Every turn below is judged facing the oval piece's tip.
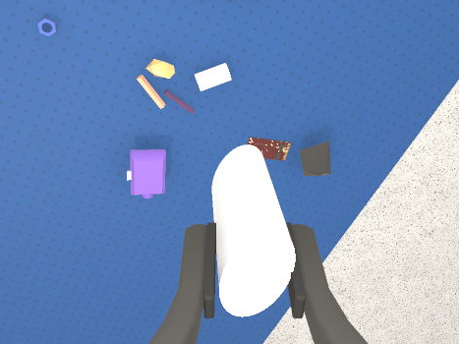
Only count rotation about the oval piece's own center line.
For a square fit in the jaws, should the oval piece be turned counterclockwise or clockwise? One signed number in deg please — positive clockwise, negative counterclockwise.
+20
